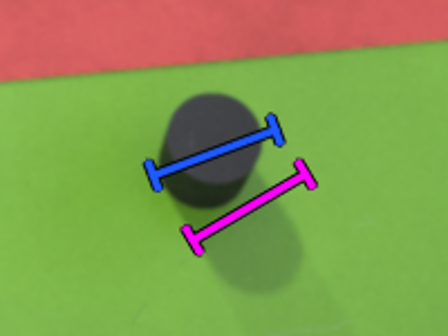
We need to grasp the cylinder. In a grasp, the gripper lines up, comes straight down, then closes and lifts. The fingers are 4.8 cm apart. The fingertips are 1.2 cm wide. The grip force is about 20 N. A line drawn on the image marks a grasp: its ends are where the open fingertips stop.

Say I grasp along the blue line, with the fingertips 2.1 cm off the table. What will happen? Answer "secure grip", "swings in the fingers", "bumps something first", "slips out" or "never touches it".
secure grip
